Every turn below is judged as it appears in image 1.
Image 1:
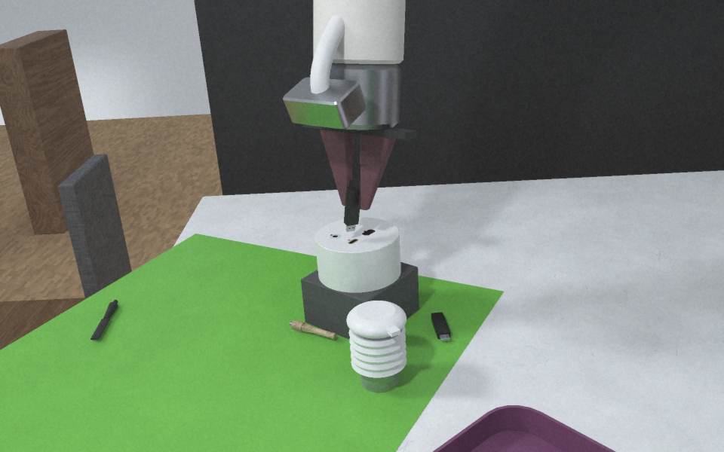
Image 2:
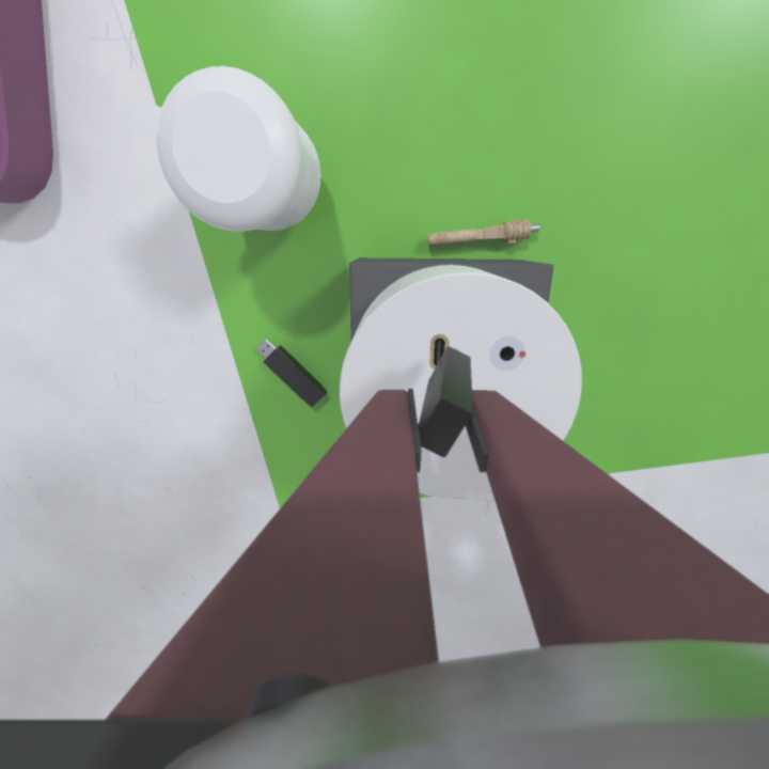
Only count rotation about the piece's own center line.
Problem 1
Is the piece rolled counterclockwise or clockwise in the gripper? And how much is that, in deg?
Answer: 24° clockwise
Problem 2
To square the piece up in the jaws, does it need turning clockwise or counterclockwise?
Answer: Counterclockwise
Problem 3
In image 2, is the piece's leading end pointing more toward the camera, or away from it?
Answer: Away
